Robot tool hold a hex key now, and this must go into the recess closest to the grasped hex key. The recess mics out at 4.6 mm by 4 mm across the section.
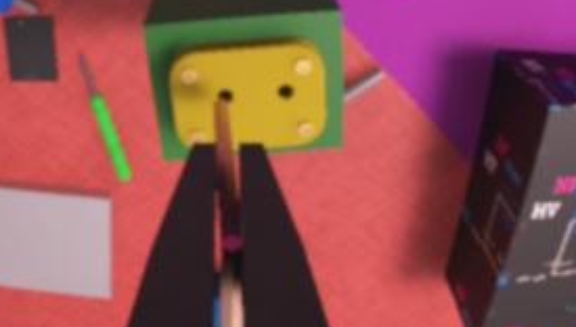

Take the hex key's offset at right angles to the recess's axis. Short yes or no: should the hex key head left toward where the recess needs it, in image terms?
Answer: No
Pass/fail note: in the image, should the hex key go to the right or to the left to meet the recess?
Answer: To the right
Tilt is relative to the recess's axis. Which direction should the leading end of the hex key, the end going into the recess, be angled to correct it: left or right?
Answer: right
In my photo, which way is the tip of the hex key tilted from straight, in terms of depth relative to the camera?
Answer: Away from the camera
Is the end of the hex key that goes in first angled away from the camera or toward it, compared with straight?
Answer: away
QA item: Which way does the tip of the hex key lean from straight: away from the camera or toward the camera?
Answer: The tip leans 3° away from the camera.
